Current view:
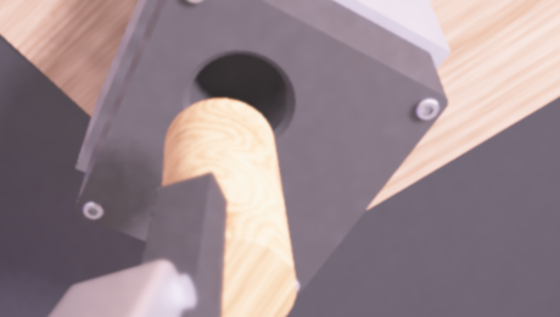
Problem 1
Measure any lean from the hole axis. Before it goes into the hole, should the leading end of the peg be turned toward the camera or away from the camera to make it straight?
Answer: toward
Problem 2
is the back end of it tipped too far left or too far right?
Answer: right
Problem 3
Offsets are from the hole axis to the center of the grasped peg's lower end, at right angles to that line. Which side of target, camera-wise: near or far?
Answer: Near.
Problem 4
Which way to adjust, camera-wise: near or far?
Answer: Far.
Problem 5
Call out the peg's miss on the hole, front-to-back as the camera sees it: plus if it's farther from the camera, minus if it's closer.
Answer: -4.1 mm
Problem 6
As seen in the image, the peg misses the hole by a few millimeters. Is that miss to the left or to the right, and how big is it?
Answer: To the left, 4.8 mm
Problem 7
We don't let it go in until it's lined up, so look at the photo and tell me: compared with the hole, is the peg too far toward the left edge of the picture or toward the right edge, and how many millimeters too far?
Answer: Toward the left edge, 4.8 mm
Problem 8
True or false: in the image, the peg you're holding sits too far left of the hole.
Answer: True
